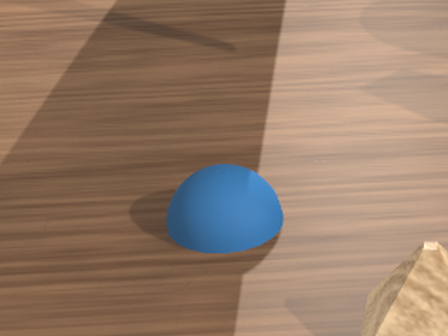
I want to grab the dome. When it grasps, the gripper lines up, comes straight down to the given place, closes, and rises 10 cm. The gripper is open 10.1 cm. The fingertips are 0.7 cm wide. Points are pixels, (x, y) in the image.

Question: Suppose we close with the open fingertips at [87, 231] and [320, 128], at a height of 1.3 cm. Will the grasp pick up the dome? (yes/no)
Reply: no
